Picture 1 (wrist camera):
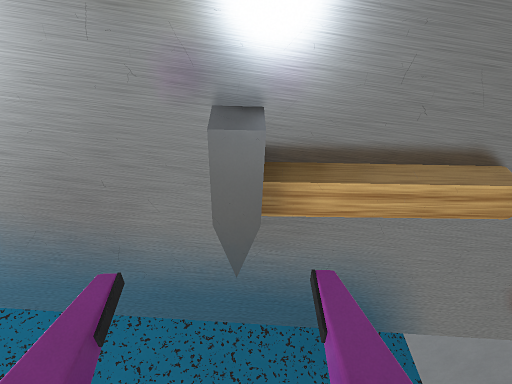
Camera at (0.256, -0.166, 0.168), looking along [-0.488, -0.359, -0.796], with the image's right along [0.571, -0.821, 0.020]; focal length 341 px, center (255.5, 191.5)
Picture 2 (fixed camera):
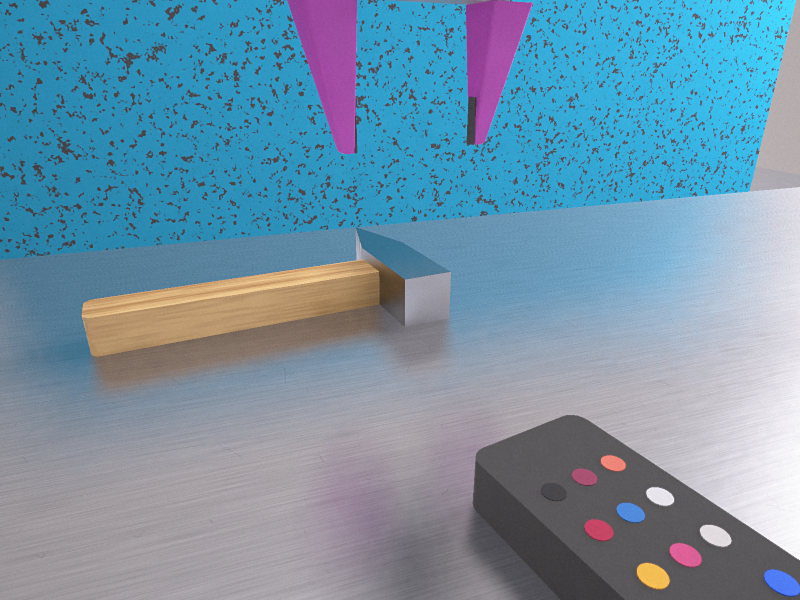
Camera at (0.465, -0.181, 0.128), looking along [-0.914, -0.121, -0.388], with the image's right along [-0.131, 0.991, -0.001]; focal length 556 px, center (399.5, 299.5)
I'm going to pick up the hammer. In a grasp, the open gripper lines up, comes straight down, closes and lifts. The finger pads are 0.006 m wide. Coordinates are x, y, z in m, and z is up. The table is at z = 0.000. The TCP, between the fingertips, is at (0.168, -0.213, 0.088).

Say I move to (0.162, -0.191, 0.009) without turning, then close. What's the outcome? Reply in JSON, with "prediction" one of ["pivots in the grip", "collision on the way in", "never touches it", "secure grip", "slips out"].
{"prediction": "collision on the way in"}

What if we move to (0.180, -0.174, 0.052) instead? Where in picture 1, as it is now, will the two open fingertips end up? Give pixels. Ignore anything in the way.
(66, 150) and (242, 148)

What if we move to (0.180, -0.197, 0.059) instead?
(118, 187) and (290, 185)

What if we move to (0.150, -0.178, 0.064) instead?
(41, 223) and (210, 221)

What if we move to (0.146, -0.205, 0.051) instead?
(113, 233) and (257, 231)

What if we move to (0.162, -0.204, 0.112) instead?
(64, 340) and (288, 336)

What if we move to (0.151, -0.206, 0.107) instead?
(66, 344) and (270, 340)

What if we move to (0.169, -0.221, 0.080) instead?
(151, 267) and (326, 264)
